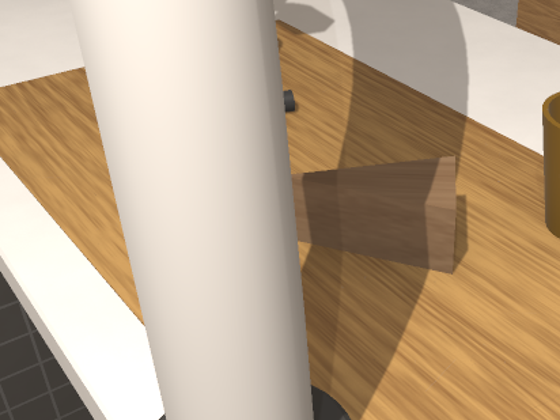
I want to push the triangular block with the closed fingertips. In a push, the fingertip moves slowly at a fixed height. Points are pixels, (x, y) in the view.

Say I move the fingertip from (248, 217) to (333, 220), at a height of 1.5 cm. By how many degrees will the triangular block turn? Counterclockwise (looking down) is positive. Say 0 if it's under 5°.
0
